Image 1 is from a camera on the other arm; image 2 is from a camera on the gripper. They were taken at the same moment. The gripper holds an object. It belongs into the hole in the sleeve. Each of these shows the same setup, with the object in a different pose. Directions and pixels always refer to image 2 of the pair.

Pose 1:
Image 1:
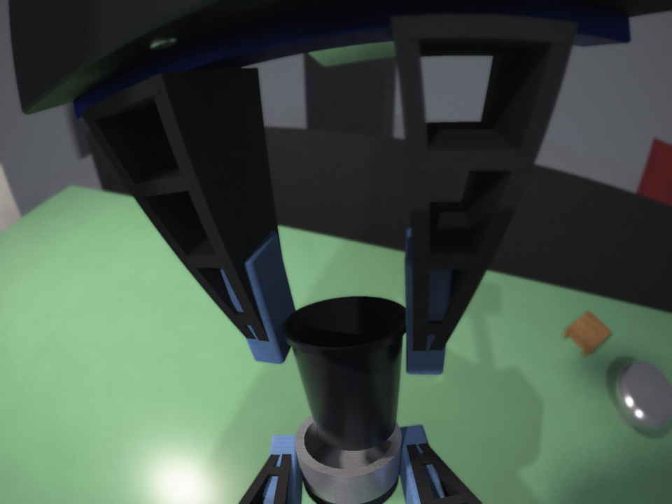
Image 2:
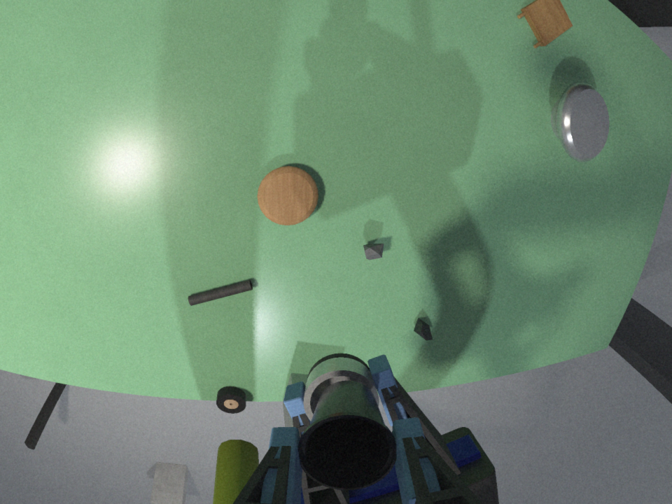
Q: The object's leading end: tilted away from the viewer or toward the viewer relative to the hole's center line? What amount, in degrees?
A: 1° away
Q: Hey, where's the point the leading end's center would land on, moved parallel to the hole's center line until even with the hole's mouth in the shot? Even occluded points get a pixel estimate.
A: (346, 400)
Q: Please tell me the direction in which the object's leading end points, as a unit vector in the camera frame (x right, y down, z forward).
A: [0.03, -0.04, 1.00]

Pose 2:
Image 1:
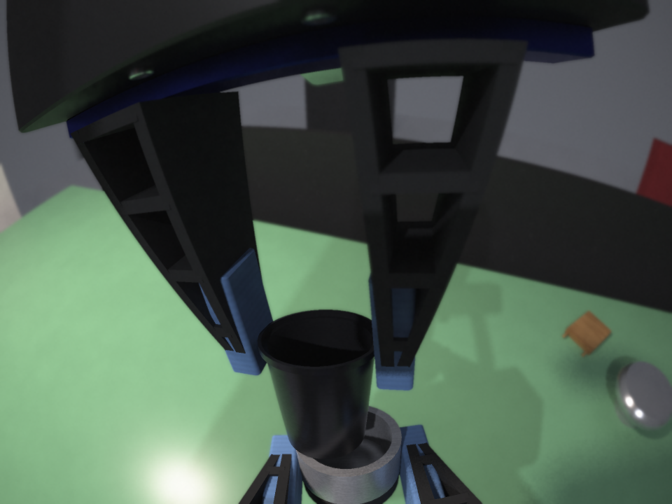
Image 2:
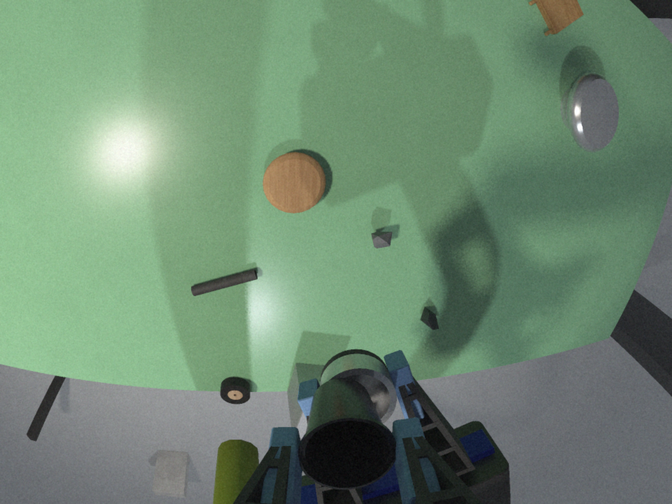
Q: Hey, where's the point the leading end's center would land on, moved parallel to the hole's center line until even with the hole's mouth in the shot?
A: (341, 402)
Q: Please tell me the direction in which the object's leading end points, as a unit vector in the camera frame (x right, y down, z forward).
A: [-0.05, -0.10, 0.99]

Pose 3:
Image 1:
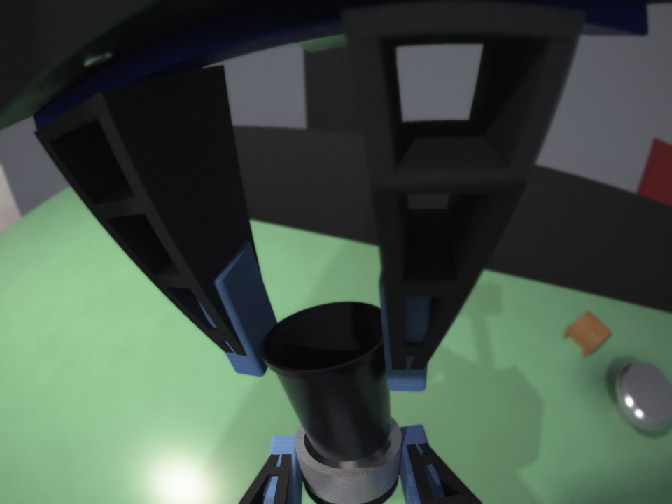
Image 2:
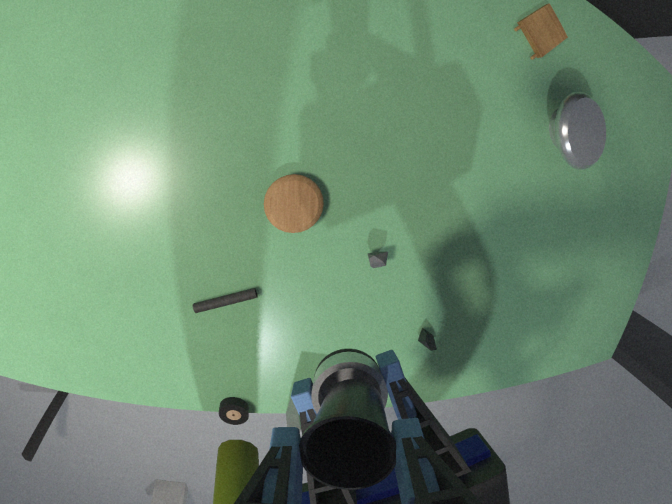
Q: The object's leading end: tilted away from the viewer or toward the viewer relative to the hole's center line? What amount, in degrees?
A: 4° toward
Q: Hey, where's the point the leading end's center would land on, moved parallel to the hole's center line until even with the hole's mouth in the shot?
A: (352, 400)
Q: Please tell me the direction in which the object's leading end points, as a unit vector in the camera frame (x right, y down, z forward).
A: [0.10, -0.07, 0.99]

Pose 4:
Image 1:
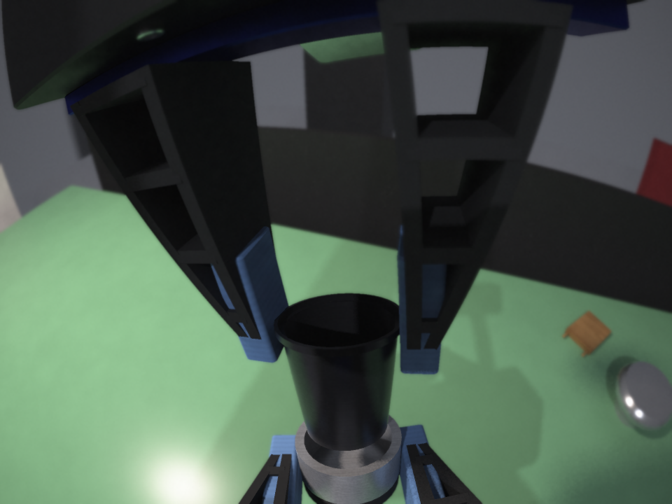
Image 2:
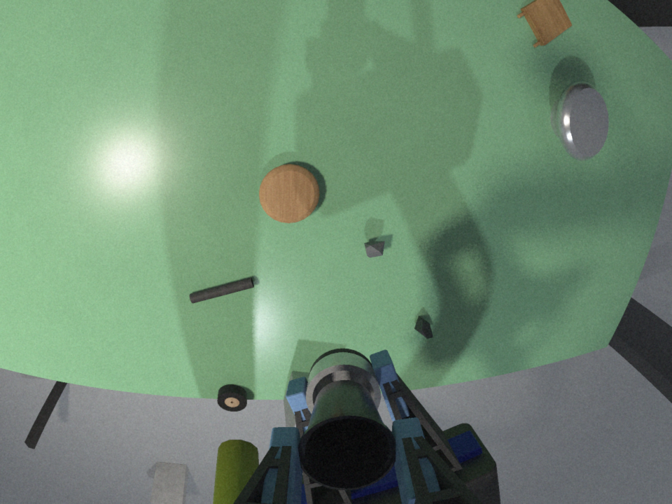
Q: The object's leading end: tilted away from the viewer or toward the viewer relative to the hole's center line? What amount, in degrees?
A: 0°
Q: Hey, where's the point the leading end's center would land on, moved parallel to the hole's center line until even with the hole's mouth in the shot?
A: (343, 398)
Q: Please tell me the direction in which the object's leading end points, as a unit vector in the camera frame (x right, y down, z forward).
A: [-0.01, -0.05, 1.00]
